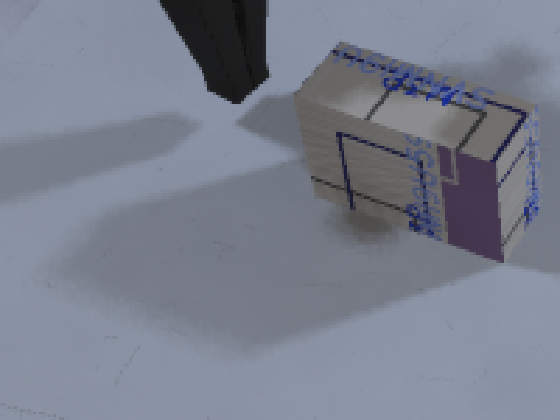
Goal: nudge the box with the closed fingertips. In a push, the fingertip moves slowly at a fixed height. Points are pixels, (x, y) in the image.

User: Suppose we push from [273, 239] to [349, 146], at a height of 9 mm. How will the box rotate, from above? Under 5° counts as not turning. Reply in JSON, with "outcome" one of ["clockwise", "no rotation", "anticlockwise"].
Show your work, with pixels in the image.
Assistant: In the image, it goes mostly up.
The center of mass is at [421, 151]. Projected to the push's height, it's at [425, 181].
The push's line passes left of the center of mass.
Pushing up, left of the center of mass, turns it clockwise.
Answer: {"outcome": "clockwise"}
